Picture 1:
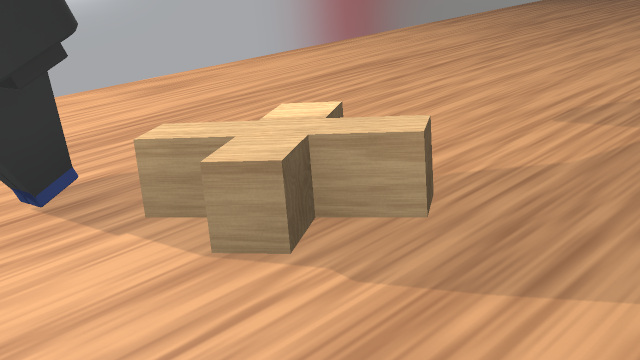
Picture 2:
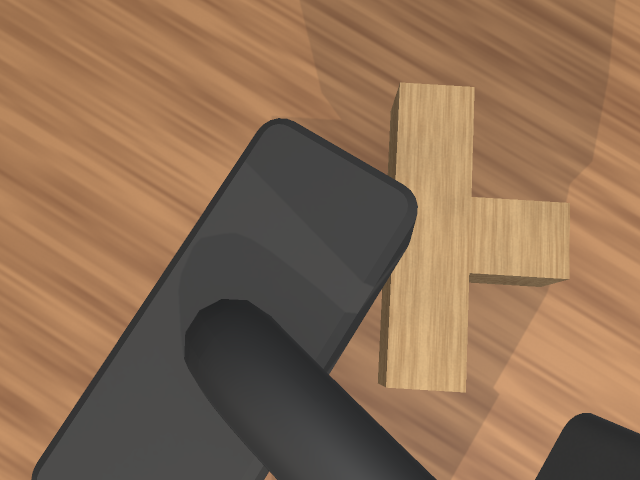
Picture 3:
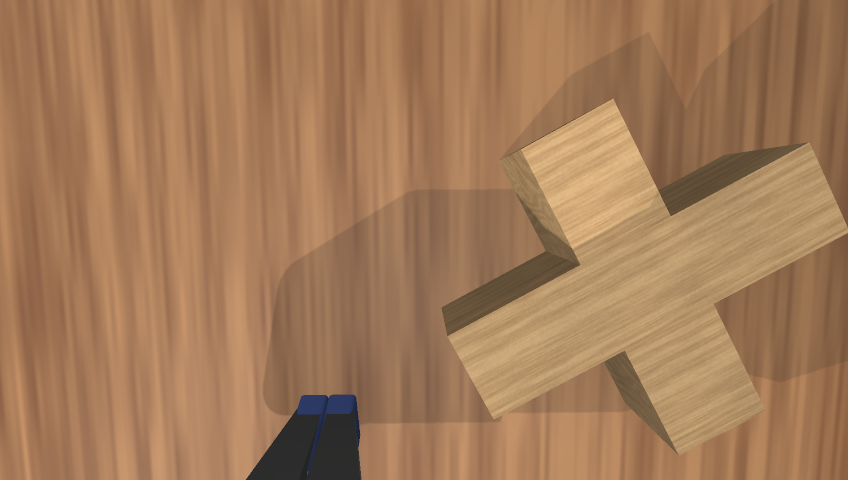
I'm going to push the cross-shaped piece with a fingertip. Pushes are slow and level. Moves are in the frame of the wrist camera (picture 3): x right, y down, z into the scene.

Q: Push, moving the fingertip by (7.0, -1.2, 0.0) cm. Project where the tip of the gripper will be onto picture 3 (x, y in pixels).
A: (548, 378)

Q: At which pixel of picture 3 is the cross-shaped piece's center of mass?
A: (620, 274)

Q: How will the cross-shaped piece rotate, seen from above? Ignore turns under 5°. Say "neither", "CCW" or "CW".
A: CCW

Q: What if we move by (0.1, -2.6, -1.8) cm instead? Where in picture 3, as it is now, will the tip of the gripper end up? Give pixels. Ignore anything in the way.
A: (320, 350)

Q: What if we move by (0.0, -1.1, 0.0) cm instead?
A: (331, 381)
